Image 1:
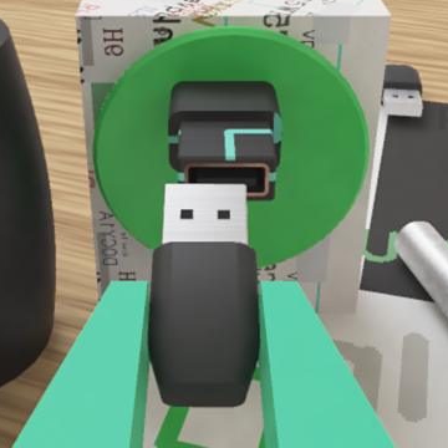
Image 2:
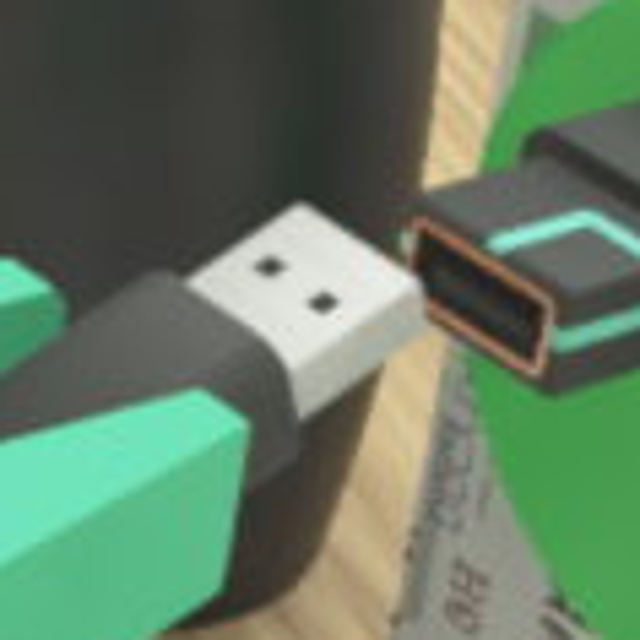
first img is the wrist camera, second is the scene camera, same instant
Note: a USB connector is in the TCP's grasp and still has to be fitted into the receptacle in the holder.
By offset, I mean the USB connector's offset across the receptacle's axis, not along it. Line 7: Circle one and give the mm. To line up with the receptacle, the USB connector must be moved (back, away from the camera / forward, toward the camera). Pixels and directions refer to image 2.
Forward, toward the camera, 1.2 mm
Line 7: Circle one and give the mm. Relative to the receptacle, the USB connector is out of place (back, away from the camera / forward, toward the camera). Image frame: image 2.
Back, away from the camera, 1.2 mm
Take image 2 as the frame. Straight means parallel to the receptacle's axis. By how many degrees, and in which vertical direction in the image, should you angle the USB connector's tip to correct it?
16.3° down
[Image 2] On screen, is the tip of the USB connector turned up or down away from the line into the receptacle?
up
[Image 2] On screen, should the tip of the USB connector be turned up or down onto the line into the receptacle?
down
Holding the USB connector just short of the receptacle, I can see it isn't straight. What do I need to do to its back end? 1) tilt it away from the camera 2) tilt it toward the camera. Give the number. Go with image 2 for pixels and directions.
2
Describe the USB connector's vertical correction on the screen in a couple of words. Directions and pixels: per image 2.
Move it down
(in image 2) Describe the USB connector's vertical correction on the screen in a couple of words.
Move it down
